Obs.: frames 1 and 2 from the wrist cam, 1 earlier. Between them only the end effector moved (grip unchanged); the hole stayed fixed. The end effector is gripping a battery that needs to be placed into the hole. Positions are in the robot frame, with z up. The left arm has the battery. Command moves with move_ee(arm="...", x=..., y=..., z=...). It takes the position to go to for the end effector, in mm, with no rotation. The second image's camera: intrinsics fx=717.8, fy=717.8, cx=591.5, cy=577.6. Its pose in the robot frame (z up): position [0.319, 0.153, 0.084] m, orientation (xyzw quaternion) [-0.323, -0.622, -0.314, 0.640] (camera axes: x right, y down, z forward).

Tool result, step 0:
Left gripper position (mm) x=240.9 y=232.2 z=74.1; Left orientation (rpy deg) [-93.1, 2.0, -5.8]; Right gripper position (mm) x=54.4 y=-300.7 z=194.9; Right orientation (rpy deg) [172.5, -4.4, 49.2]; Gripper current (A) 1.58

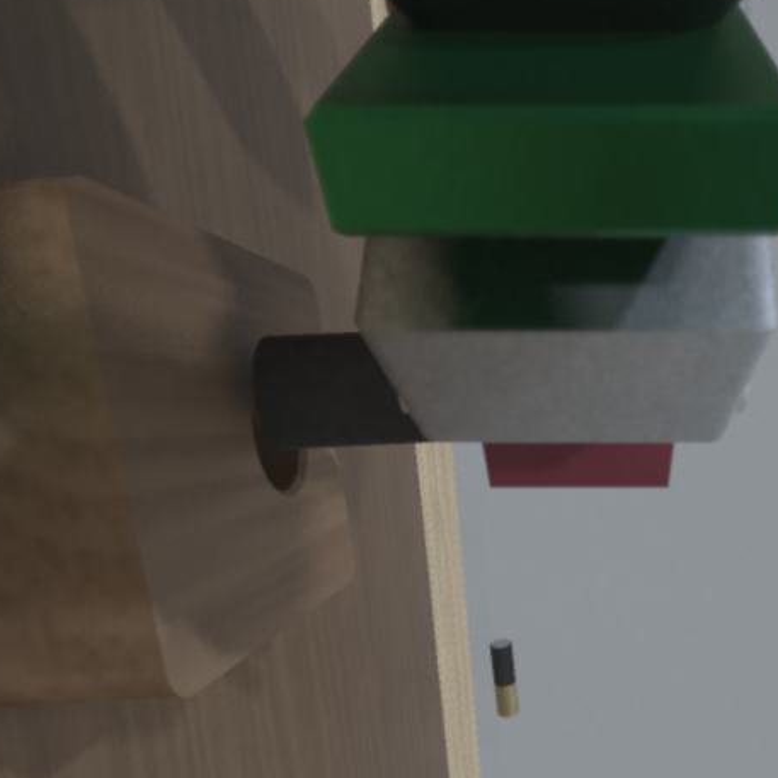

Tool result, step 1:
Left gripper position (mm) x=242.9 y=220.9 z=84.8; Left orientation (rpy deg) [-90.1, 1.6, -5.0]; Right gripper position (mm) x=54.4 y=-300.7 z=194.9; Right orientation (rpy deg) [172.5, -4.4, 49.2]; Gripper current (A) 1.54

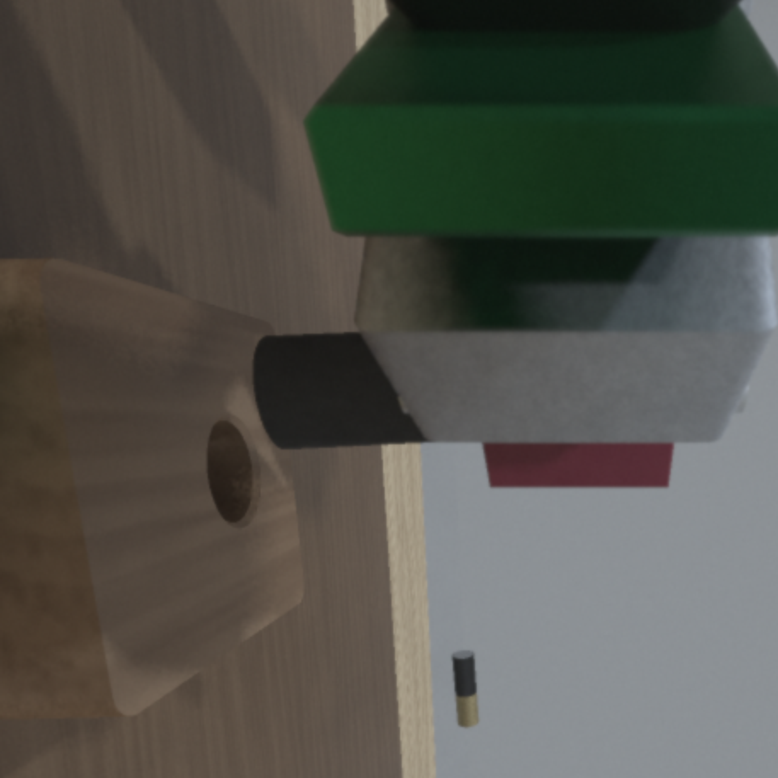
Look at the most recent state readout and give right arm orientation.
[172.5, -4.4, 49.2]
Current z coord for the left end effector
84.8
